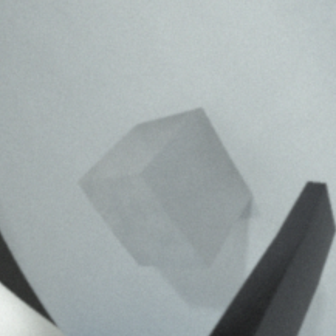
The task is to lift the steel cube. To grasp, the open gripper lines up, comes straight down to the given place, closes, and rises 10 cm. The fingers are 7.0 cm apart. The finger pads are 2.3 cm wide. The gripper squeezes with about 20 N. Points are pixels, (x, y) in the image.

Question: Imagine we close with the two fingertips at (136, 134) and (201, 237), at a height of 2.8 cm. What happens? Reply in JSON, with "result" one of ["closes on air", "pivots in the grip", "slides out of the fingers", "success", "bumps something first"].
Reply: {"result": "success"}
